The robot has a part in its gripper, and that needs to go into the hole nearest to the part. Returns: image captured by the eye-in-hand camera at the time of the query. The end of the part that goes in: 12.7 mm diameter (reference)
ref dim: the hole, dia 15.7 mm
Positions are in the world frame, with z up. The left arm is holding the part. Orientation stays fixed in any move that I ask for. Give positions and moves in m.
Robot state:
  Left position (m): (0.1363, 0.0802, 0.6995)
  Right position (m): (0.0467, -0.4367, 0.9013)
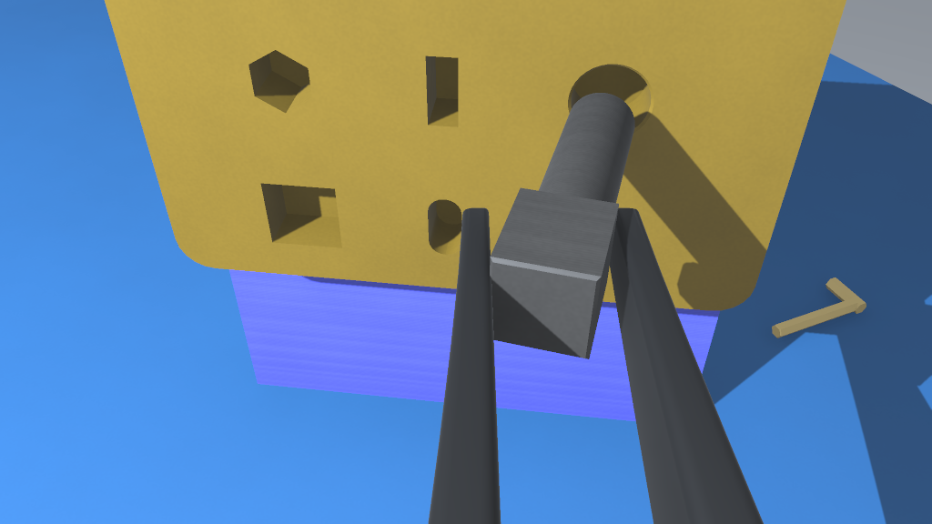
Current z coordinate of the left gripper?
0.6995 m
